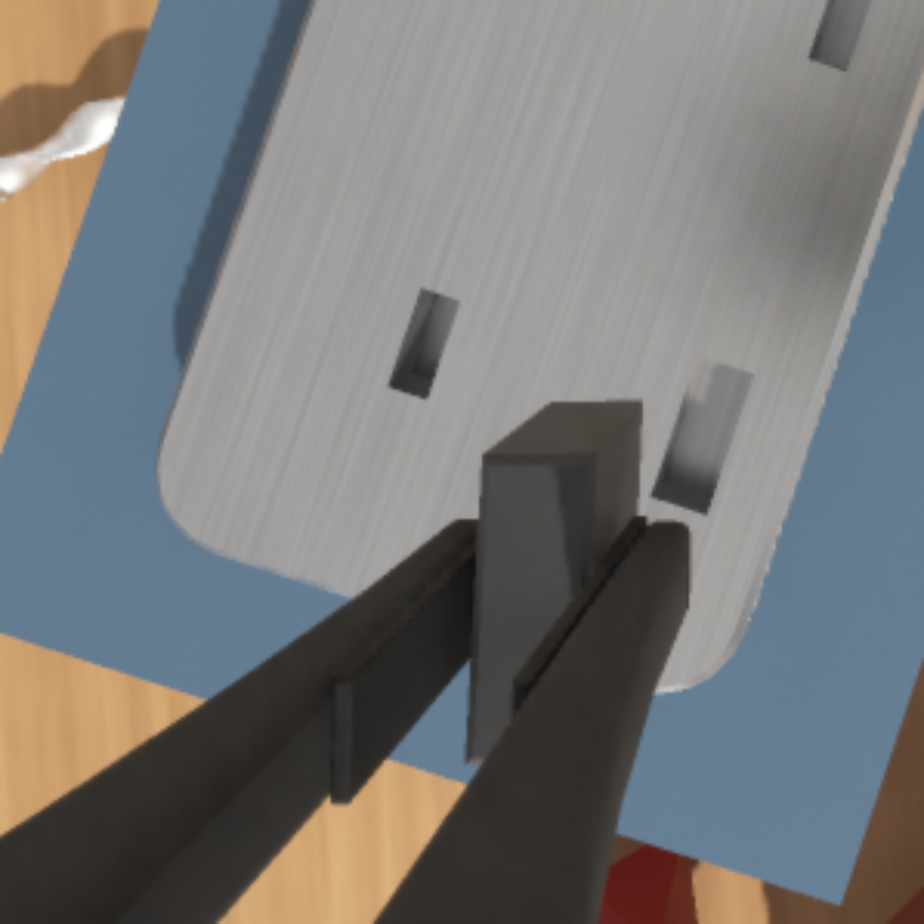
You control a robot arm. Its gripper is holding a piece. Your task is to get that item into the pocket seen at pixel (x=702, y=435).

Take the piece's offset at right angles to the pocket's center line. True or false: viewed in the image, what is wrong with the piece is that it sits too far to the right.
True
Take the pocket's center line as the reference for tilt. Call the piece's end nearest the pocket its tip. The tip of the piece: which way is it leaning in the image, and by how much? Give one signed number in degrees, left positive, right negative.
7°
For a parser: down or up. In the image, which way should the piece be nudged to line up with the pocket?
down
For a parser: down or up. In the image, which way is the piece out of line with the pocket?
up
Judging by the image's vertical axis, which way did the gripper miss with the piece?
Up
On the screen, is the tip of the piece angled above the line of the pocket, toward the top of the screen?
No
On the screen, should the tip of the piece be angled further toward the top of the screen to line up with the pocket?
Yes
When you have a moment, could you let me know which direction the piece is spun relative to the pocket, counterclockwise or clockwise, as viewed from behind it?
Counterclockwise
